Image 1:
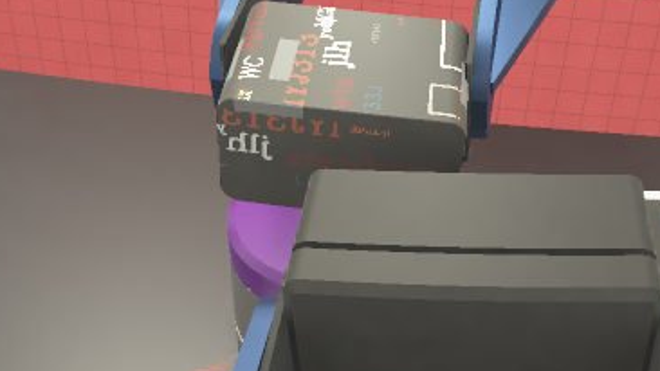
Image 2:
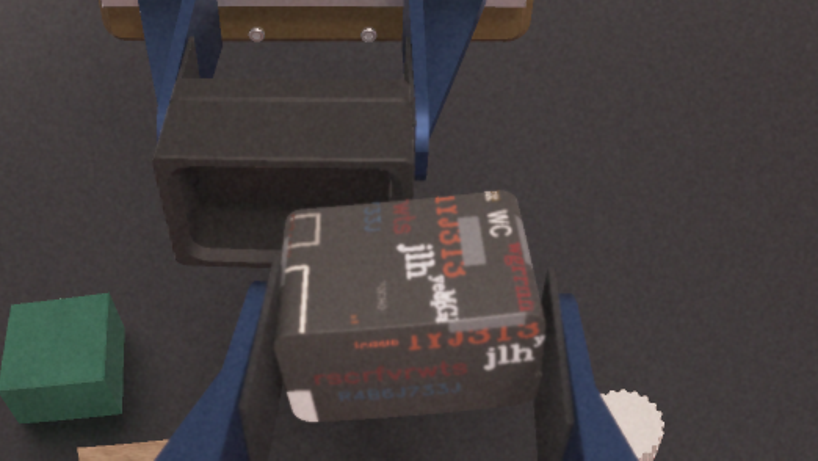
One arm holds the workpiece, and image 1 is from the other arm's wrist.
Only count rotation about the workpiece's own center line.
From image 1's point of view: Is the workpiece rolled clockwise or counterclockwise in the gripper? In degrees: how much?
Clockwise, 6 degrees
